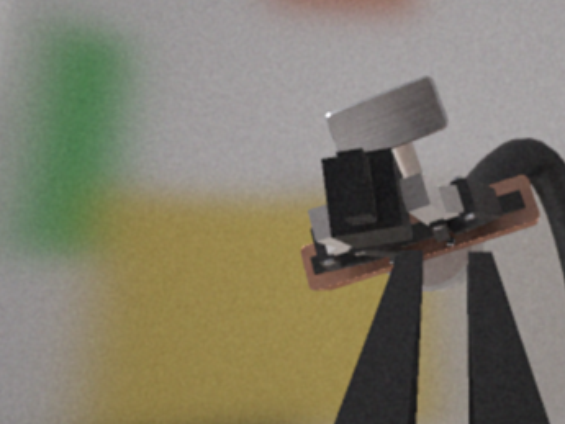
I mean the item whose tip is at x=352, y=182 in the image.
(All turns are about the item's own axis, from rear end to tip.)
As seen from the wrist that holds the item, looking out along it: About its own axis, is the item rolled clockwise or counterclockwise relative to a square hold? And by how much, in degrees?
counterclockwise, 7.7°
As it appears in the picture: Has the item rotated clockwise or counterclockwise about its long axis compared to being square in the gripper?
clockwise
